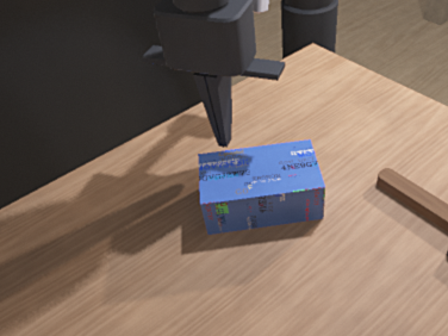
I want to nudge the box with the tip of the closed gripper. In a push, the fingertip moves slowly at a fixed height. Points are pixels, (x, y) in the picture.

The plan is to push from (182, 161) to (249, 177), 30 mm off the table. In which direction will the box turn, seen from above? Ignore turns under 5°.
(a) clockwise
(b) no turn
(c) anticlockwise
b
